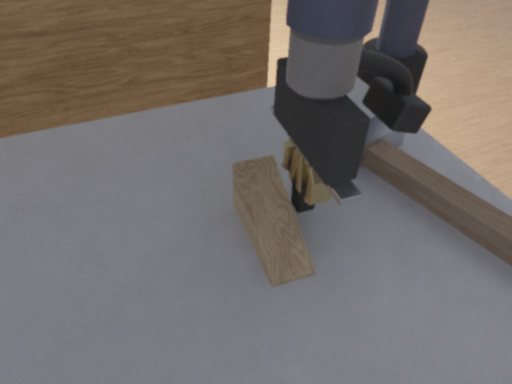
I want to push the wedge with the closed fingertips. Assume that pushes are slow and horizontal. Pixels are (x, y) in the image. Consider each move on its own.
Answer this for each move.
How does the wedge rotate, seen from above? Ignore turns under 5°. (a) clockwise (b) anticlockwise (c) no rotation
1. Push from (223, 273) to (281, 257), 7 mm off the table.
b
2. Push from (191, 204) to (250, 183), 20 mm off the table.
a
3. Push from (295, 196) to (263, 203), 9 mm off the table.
b
